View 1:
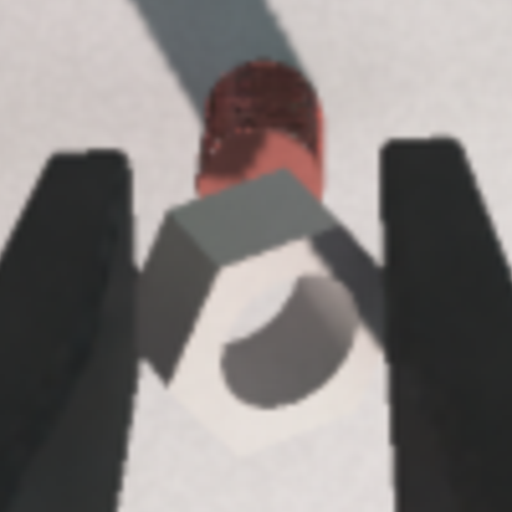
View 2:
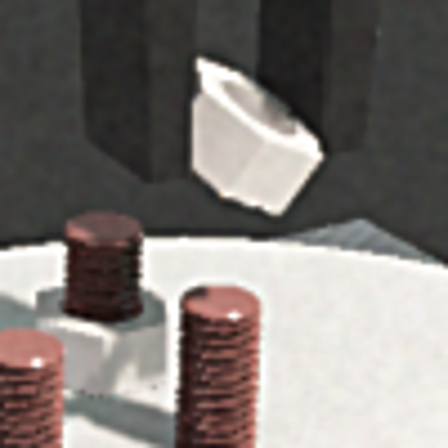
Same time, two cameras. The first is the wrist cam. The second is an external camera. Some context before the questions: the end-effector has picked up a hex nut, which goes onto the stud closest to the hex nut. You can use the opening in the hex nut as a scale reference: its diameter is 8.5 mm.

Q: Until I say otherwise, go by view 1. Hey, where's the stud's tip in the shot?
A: (259, 190)

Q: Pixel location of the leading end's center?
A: (233, 279)

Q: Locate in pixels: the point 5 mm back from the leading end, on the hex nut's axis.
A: (274, 325)

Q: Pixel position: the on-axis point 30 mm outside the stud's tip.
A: (248, 375)

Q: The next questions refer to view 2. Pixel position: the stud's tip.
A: (220, 298)

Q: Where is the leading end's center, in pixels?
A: (217, 165)

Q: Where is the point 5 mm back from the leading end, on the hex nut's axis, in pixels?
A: (247, 123)

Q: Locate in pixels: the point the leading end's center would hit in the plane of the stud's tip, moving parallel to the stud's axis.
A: (212, 303)

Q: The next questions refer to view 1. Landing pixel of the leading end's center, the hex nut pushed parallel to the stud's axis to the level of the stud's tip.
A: (239, 200)

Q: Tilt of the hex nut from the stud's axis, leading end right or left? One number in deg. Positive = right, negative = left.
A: -29

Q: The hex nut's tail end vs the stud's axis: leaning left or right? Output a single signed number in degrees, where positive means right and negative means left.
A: +29

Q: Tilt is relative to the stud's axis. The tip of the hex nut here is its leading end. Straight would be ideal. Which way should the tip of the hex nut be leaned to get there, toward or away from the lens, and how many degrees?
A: Away from the lens, 13°

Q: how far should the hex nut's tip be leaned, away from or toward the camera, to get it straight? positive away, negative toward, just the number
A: +13°

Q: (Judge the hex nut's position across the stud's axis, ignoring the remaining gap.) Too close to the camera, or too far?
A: Too far.

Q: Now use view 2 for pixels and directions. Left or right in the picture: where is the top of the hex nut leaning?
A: Right

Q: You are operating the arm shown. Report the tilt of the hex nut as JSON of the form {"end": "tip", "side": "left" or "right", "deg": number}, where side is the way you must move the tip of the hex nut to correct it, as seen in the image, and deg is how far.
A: {"end": "tip", "side": "right", "deg": 32}
